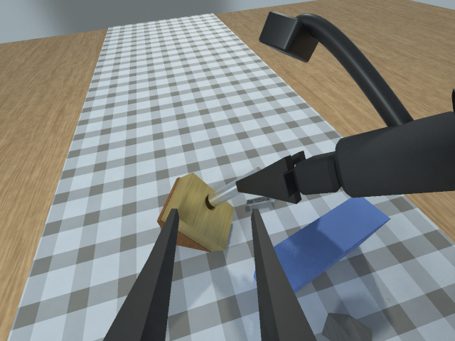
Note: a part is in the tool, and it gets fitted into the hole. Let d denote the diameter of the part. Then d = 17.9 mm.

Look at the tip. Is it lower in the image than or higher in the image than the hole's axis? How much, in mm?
Higher, 1.5 mm

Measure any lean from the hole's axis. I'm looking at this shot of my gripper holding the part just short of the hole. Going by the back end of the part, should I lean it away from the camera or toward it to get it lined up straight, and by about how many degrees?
Toward the camera, 7°

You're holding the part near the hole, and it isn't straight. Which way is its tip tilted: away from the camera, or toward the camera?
toward
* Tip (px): (212, 200)
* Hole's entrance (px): (211, 202)
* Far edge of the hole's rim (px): (215, 200)
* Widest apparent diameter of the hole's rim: 14 px
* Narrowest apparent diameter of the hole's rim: 10 px
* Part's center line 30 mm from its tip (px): (230, 190)
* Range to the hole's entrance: 27.9 cm
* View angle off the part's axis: 56°
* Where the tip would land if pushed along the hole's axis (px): (210, 201)
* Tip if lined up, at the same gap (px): (213, 201)
